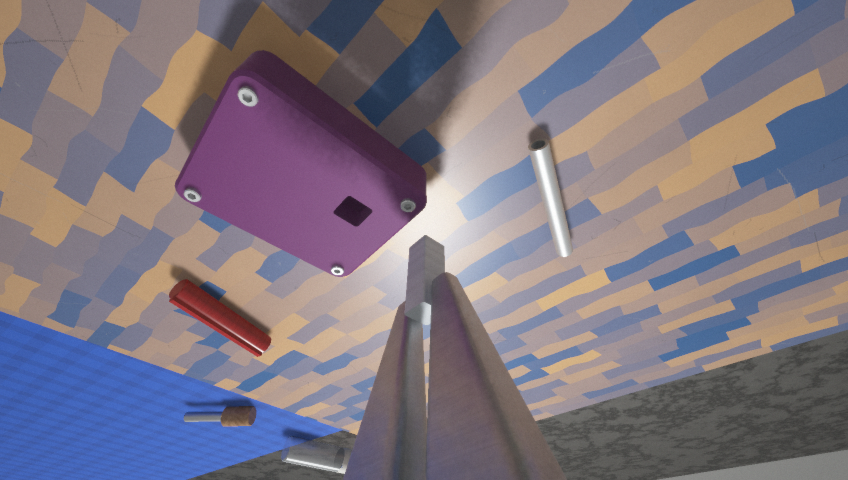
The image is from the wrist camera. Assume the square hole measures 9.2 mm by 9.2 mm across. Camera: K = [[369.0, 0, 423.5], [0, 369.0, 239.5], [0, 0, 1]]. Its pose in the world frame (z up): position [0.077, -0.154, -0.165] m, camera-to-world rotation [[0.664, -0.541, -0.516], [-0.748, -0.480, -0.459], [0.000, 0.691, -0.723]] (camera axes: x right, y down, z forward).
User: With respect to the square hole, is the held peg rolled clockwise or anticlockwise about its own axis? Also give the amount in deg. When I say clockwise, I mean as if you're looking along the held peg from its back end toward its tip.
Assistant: Anticlockwise, 1.5°
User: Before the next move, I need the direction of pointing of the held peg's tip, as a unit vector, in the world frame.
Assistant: [0.04, 0.00, -1.00]
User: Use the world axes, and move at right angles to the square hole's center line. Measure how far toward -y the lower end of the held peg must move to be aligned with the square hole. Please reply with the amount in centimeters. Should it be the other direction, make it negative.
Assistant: -2.45
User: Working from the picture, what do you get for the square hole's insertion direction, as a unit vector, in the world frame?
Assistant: [0.00, 0.00, -1.00]
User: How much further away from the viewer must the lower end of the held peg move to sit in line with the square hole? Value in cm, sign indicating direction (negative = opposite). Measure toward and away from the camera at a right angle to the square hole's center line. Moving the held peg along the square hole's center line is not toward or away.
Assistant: -0.82
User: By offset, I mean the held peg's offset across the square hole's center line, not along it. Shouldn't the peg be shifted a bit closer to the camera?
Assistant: Yes
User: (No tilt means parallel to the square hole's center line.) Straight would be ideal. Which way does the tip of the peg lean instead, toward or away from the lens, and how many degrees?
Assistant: Toward the lens, 2.0°
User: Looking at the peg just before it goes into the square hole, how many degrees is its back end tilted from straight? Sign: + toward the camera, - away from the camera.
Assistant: -2.0°
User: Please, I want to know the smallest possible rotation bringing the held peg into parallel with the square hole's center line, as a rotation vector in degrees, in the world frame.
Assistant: [0, 2, 0]
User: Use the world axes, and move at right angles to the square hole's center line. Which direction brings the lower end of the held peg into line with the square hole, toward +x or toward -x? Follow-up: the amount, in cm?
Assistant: -x, 0.65 cm
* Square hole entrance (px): (352, 211)
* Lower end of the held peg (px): (426, 247)
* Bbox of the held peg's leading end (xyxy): [408, 234, 445, 259]
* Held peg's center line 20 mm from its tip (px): (425, 299)
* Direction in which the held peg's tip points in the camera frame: [0.02, -0.71, 0.70]
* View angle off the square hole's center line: 40.6°
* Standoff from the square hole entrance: 0.40 cm
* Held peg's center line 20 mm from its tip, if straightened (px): (427, 297)
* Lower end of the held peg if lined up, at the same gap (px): (351, 220)
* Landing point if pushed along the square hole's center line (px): (426, 238)
